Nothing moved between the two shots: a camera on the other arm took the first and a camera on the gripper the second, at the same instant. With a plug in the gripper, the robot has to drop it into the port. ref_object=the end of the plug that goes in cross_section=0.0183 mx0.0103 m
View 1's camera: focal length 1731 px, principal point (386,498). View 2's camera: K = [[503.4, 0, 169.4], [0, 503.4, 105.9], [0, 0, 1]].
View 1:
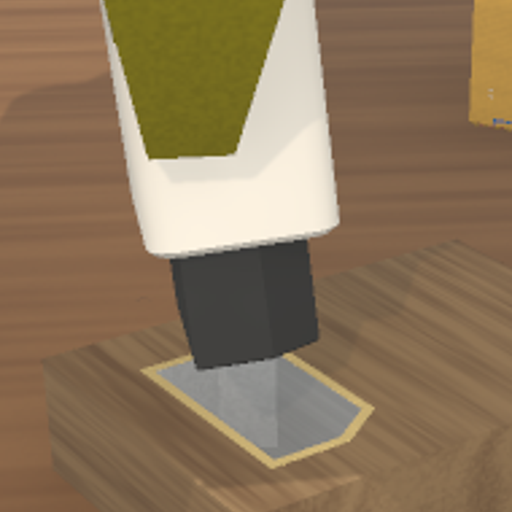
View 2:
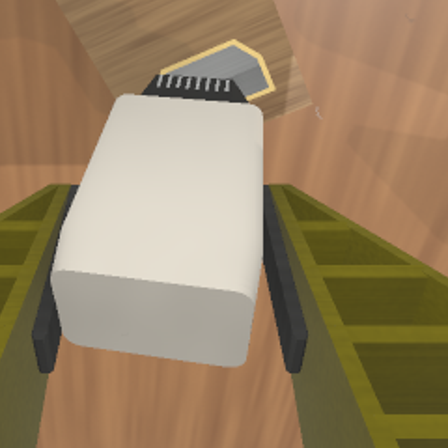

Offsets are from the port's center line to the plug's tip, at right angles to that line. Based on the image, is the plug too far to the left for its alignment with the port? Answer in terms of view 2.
Yes
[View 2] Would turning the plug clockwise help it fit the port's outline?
No.
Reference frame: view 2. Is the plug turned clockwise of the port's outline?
Yes.
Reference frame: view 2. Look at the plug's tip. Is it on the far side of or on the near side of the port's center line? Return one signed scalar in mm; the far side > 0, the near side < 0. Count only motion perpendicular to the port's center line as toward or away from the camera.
1
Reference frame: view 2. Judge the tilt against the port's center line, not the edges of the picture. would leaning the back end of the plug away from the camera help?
no
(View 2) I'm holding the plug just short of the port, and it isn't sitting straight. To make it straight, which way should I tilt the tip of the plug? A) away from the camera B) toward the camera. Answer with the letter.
A
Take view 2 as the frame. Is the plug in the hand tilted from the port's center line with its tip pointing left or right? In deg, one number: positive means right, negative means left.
9
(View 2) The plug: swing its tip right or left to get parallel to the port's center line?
left
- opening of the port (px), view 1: (265,396)
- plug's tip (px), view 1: (247,328)
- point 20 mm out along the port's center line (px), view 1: (259,169)
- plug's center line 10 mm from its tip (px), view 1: (231,211)
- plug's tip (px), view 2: (194,101)
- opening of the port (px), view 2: (210,83)
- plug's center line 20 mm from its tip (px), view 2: (178,181)
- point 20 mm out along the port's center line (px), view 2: (220,147)
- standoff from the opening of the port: 5 mm
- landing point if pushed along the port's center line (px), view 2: (192,88)
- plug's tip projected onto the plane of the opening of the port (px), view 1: (249,380)
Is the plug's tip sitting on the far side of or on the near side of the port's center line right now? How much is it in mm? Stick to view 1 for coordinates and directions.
3 mm to the far side
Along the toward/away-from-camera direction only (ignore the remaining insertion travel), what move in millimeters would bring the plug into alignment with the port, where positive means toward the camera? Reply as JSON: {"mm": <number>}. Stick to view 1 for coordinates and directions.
{"mm": 3}
